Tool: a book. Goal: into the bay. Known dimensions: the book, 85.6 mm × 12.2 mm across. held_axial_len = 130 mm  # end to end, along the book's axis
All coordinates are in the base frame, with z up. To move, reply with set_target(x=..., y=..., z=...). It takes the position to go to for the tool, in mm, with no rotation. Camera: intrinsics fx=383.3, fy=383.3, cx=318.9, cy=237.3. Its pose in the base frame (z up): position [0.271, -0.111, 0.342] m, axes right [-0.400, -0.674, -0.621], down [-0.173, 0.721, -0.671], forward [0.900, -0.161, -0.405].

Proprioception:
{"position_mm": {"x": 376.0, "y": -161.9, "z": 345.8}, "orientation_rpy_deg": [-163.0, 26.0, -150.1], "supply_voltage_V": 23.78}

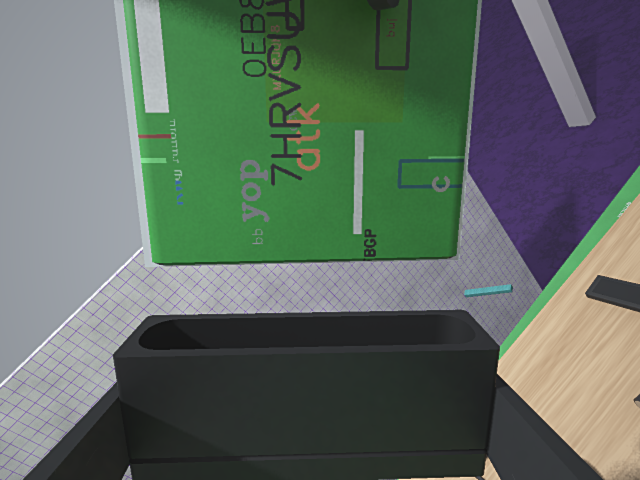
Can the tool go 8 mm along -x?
set_target(x=368.0, y=-161.9, z=345.8)
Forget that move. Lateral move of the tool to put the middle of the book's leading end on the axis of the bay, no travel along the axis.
set_target(x=368.6, y=-159.6, z=347.3)
